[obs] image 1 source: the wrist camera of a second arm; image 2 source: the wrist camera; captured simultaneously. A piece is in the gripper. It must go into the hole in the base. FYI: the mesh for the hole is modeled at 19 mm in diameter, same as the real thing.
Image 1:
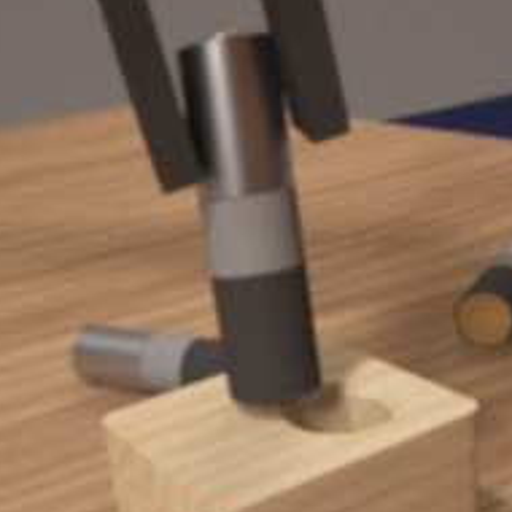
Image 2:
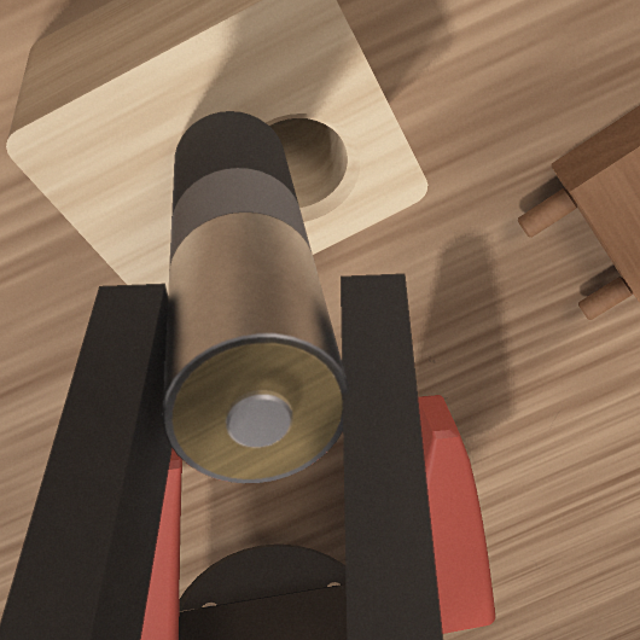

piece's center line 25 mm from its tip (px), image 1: [257, 264]
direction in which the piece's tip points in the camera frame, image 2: [-0.20, -0.44, 0.88]
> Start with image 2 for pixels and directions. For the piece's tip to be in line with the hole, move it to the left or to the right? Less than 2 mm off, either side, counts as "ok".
right
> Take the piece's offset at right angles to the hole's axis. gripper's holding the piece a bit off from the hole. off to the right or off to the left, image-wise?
to the left
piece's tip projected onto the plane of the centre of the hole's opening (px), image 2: [228, 153]
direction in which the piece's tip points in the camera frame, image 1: [0.16, 0.96, 0.25]
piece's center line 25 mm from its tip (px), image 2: [238, 229]
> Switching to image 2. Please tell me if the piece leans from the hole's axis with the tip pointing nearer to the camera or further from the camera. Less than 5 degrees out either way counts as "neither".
further
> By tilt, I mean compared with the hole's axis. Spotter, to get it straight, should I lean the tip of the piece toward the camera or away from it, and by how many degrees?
Toward the camera, 10°
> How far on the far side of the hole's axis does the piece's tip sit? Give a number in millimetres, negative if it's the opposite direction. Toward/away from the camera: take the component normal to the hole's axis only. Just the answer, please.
-6.4
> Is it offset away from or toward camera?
Toward
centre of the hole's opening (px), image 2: [297, 170]
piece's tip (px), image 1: [275, 391]
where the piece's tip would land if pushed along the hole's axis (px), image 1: [277, 405]
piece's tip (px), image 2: [230, 162]
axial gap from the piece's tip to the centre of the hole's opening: 3.0 mm
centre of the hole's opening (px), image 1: [340, 407]
